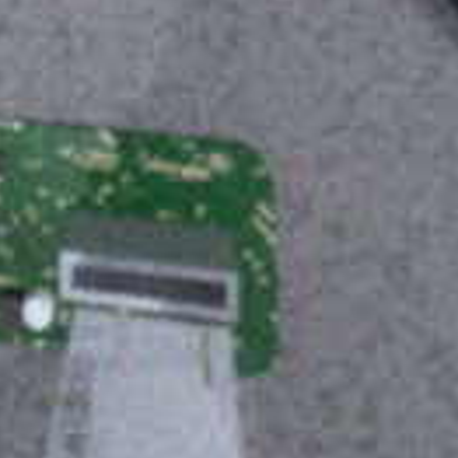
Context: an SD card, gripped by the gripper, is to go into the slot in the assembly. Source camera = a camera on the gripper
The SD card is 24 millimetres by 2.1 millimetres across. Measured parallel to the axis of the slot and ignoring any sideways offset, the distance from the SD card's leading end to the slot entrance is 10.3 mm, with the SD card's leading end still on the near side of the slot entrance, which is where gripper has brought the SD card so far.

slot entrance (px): (147, 286)
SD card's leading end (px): (151, 324)
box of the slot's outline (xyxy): [70, 262, 228, 310]
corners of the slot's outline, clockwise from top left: (70, 262), (227, 282), (228, 310), (70, 289)
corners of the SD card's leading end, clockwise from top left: (75, 306), (230, 328), (230, 343), (75, 321)
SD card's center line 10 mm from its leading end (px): (149, 367)
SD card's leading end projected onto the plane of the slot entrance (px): (153, 286)
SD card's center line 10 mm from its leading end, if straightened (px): (149, 367)
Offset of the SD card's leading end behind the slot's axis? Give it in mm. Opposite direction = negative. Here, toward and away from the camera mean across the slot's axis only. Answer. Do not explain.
-0.1
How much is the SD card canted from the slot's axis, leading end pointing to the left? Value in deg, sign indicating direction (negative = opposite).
0
